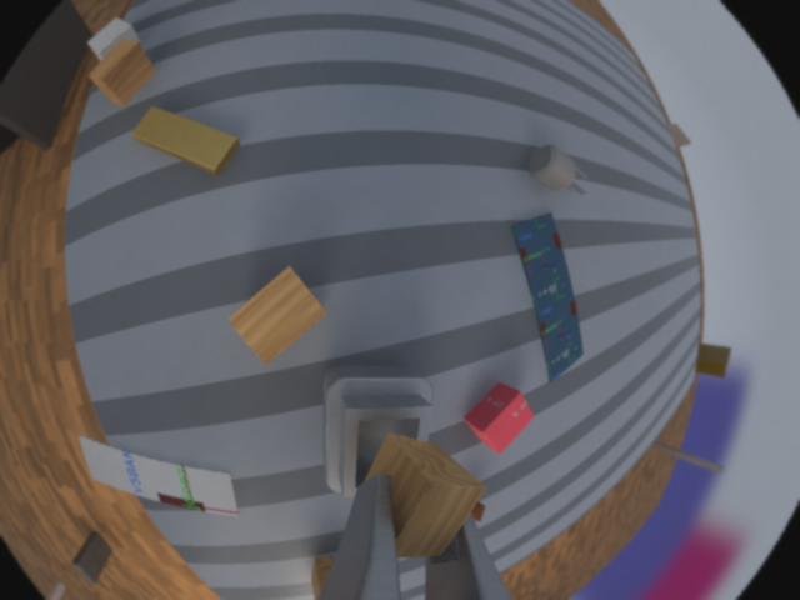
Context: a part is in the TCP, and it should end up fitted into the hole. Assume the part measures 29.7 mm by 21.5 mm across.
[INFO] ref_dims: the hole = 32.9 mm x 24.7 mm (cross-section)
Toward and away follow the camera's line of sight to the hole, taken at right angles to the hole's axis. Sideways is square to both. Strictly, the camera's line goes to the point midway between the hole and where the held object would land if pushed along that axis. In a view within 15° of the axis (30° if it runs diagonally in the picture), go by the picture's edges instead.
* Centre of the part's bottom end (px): (396, 471)
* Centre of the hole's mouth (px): (387, 455)
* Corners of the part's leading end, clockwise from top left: (388, 432), (436, 443), (403, 503), (355, 496)
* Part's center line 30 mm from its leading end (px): (435, 523)
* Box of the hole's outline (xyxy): [355, 418, 420, 488]
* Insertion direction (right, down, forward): [-0.29, -0.06, 0.96]
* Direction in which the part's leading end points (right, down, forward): [-0.35, -0.06, 0.93]
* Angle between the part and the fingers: 36°
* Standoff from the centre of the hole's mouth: 11 mm
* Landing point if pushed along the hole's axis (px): (388, 456)
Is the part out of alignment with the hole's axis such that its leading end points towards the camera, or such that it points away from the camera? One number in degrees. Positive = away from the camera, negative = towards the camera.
-2
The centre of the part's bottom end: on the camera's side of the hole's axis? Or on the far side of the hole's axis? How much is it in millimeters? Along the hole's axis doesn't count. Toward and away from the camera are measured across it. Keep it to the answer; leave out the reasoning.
Far side, 1 mm
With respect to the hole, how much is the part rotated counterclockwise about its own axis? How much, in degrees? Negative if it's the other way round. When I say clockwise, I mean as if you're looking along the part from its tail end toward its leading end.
-21
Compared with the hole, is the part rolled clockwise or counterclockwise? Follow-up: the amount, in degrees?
Clockwise, 21°
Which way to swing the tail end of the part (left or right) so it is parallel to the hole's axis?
Left
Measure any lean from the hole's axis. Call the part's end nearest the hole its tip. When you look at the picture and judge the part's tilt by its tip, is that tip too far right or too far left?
The tip is too far left.
